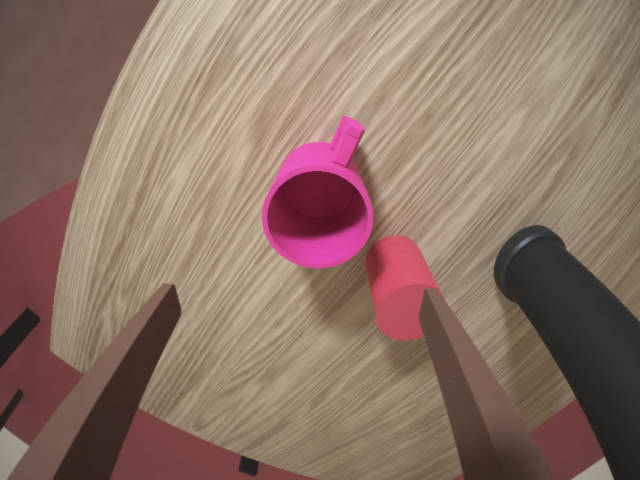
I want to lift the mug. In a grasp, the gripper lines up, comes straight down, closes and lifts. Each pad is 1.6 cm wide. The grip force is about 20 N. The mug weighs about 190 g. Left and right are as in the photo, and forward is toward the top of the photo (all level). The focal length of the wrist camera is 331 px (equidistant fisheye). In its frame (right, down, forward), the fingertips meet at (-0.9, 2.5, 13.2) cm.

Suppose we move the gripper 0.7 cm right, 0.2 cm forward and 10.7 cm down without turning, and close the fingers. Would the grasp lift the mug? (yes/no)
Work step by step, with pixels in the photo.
Open fingertips: (244, 205) and (392, 206)
Their height above the table: 6.4 cm
Way in: clear.
The fingers overlap it by 2.2 cm from their tips.
Width at the pads: 6.9 cm
Once gripped, the pads press on it head-on.
Weight: about 190 g
Center of mass: (321, 188), 0.5 cm horizontally from the middle of where it's gripped
The pads can hold that.
Answer: yes

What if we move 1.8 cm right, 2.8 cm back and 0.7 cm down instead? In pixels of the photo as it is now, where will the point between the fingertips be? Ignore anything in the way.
(338, 341)

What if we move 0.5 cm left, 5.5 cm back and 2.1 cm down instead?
(294, 358)

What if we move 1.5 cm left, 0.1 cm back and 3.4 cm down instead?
(271, 263)

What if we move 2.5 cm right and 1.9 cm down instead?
(355, 277)
